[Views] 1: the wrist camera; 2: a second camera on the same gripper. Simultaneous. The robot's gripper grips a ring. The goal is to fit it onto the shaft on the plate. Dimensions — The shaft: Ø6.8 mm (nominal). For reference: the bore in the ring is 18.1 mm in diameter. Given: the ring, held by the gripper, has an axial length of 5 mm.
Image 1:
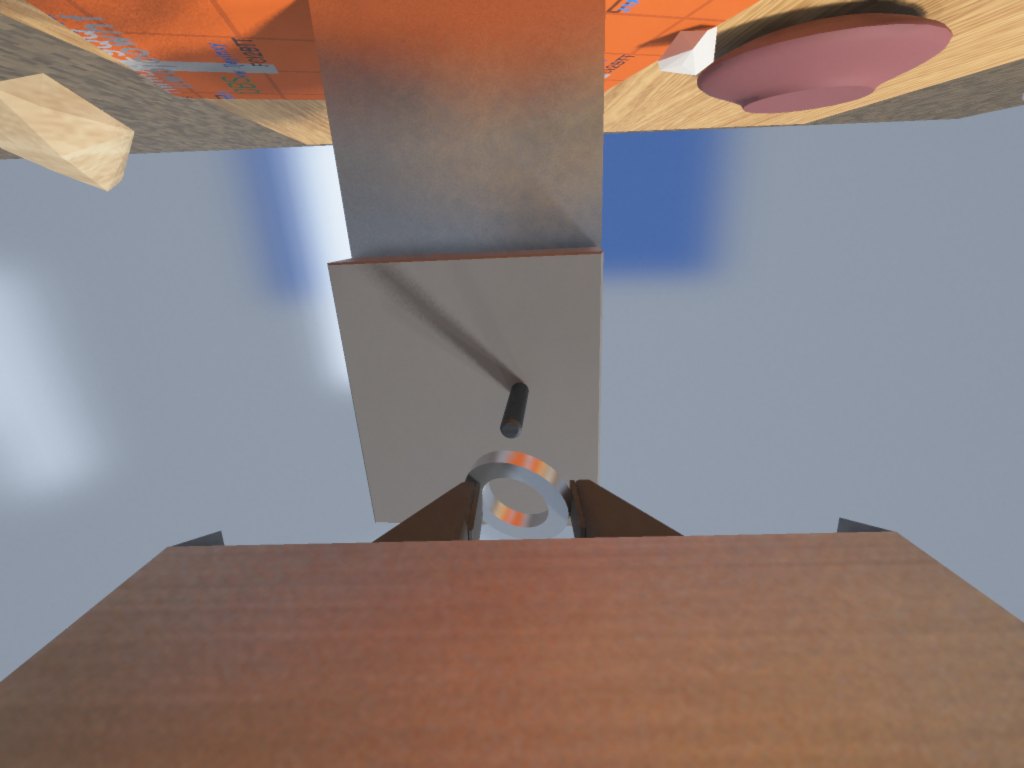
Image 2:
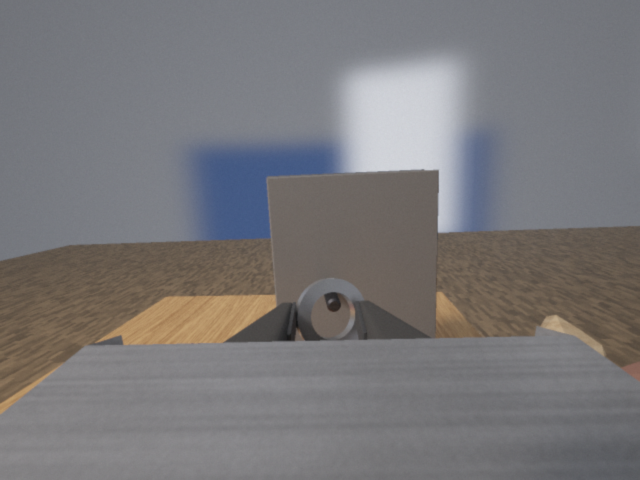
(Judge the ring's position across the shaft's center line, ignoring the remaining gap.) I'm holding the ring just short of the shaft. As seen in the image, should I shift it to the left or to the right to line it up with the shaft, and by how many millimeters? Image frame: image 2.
To the right, 3 mm

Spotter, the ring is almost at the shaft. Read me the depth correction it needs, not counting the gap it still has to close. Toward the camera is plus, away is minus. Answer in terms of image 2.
-7 mm

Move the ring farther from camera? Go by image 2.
Yes

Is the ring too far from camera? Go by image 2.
No

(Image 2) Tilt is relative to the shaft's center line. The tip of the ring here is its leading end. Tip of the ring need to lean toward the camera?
Yes

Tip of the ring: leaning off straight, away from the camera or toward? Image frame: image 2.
Away

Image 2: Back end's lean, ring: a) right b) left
a

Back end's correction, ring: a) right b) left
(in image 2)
b
